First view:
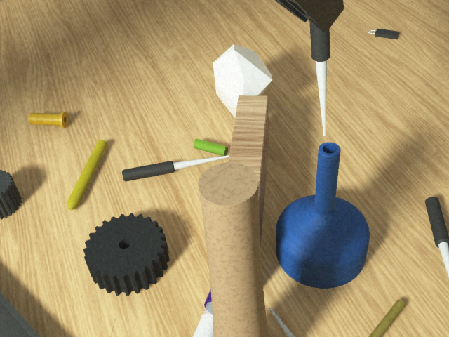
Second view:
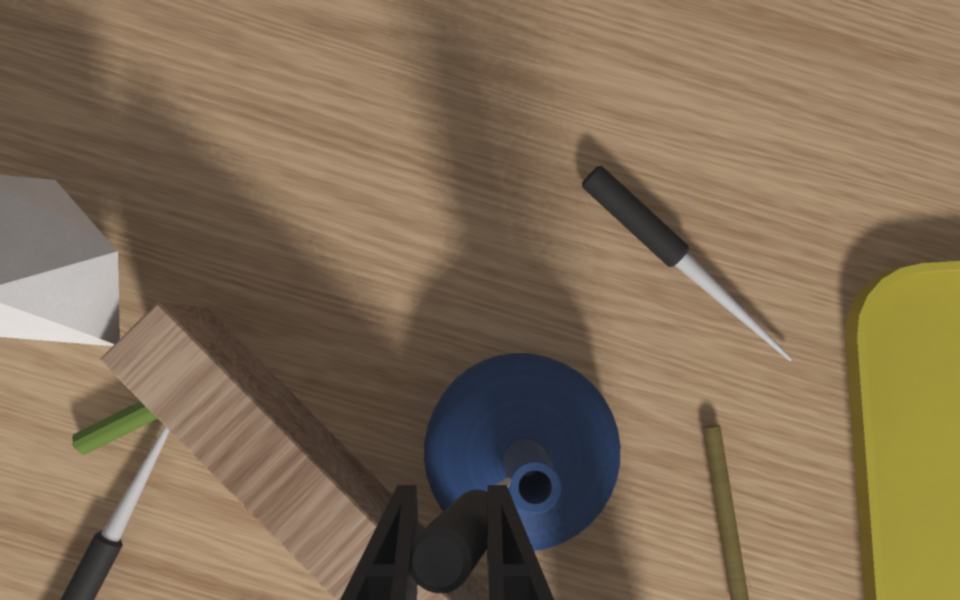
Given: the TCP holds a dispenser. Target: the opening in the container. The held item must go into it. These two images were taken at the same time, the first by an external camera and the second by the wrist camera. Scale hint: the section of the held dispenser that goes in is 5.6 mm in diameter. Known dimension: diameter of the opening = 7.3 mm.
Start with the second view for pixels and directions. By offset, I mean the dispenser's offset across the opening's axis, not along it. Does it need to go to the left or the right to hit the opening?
right

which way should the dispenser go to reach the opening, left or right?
right

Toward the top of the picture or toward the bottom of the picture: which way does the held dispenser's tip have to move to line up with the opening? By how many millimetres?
2.1 mm down

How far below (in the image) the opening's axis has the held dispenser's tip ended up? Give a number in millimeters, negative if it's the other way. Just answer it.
-2.1

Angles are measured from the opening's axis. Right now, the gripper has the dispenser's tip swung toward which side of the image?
Right
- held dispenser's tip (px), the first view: [324, 135]
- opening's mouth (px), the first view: [329, 148]
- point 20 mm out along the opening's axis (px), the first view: [332, 118]
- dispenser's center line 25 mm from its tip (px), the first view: [322, 93]
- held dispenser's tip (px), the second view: [508, 480]
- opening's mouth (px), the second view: [535, 487]
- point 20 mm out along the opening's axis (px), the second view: [540, 502]
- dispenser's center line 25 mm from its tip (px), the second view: [493, 497]
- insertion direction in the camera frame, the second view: [0.00, 0.04, 1.00]
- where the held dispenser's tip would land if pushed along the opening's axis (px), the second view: [508, 477]
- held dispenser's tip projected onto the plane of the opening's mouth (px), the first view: [324, 141]

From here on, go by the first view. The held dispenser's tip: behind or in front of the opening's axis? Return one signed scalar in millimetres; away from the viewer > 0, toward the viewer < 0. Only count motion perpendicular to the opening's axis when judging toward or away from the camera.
+5.4

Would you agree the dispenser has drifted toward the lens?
No
